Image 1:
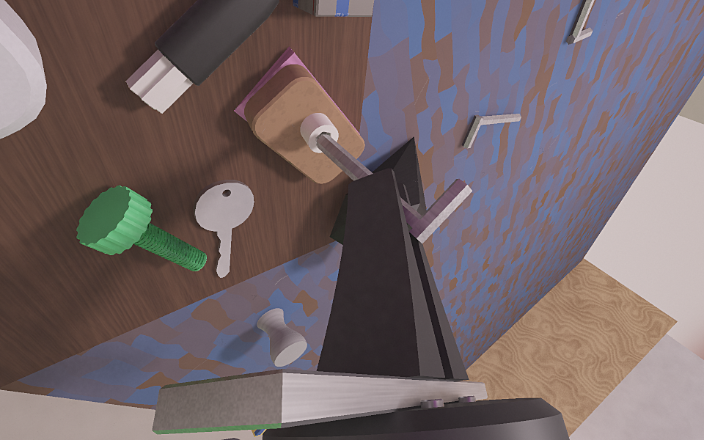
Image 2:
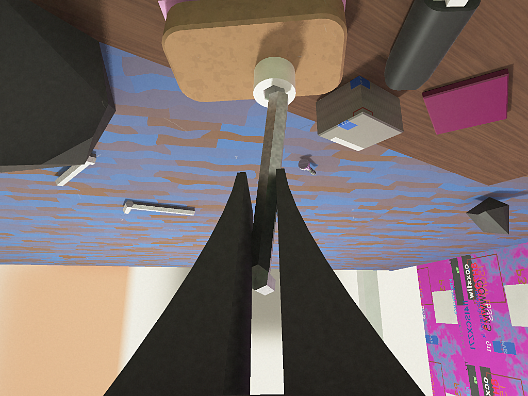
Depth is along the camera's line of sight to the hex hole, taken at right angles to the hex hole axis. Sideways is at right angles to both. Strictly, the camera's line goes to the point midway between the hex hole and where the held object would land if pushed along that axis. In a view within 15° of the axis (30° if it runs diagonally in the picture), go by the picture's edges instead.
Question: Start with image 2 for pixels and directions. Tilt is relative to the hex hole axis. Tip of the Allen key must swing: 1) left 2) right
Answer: 1

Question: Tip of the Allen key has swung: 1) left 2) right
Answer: 2

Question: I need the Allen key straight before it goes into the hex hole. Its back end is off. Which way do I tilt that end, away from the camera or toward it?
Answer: Toward the camera.

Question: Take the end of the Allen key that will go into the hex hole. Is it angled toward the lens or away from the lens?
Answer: Toward the lens

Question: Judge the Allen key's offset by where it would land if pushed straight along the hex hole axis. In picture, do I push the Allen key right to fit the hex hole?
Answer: No

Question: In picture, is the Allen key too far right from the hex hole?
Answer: Yes

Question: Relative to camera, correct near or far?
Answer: Far

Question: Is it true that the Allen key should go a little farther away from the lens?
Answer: Yes
